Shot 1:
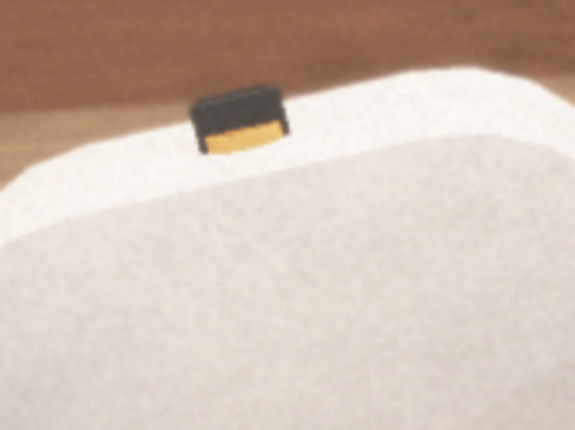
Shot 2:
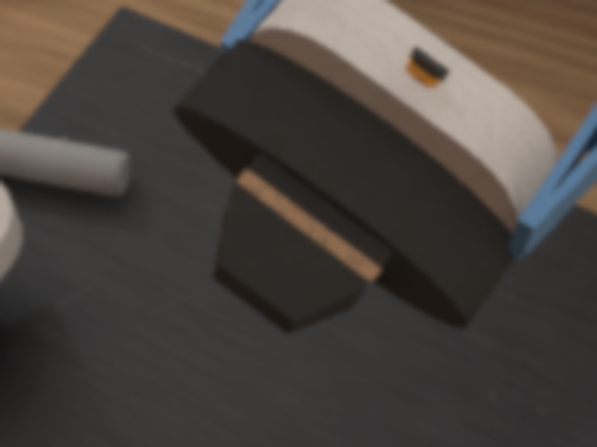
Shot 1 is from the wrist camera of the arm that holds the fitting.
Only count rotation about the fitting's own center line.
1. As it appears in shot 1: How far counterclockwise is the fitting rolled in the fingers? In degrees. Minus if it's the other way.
+11
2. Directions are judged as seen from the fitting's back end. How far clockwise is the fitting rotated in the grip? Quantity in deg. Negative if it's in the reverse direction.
-11
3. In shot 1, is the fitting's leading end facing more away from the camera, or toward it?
away
